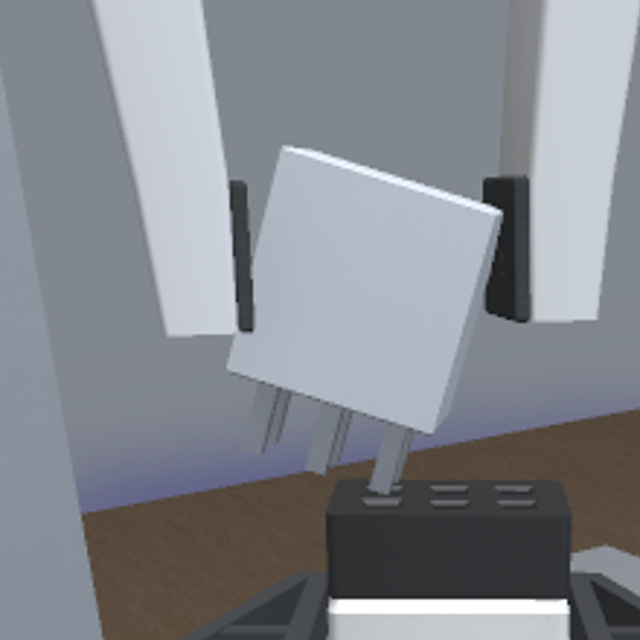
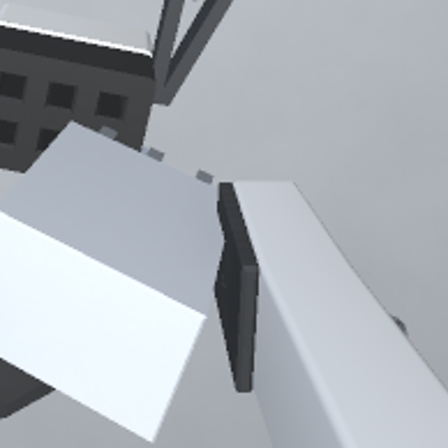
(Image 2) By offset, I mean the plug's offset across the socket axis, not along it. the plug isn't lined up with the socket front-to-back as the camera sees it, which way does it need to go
forward, toward the camera
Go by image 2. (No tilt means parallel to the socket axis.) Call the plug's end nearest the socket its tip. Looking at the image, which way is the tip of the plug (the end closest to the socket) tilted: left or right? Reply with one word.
right
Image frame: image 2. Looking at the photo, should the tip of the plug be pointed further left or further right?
It should be pointed further left.
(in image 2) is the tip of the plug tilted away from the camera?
yes
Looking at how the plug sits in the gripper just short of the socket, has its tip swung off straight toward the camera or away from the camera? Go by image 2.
Its tip has swung 3° away from the camera.
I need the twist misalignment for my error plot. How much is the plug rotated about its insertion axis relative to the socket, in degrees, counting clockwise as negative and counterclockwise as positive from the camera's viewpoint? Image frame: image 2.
-6°
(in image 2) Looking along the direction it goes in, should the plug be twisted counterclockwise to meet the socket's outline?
Yes.
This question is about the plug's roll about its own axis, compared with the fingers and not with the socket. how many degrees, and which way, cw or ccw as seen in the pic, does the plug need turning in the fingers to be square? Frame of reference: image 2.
19° ccw
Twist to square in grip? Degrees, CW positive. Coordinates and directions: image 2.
-19°
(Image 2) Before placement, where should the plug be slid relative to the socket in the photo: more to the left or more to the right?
It should be slid more to the left.
